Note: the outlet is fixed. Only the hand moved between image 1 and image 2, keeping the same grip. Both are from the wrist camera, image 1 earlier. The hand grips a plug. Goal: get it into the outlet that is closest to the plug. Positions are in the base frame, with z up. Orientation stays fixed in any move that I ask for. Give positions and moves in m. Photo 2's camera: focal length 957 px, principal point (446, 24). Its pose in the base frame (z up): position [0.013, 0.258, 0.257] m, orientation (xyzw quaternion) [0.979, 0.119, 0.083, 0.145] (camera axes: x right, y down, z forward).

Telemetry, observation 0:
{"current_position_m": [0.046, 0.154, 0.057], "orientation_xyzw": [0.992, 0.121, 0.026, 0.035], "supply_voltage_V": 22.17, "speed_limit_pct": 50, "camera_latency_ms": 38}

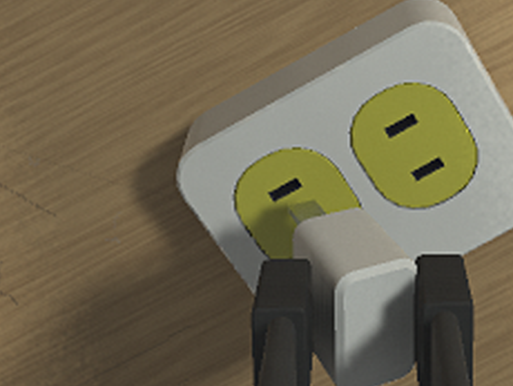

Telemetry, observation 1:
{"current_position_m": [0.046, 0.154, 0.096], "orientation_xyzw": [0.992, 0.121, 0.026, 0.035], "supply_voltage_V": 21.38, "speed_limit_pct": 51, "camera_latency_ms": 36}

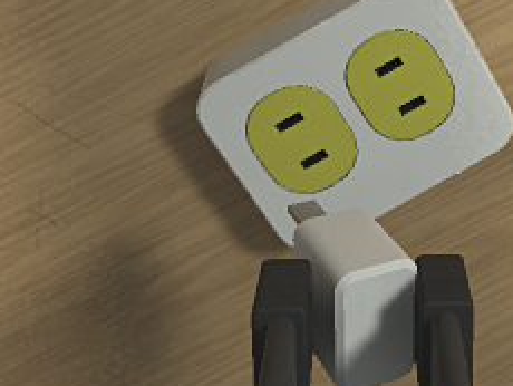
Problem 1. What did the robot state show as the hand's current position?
[0.046, 0.154, 0.096]

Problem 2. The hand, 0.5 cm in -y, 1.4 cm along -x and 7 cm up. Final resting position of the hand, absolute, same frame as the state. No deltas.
[0.032, 0.149, 0.166]
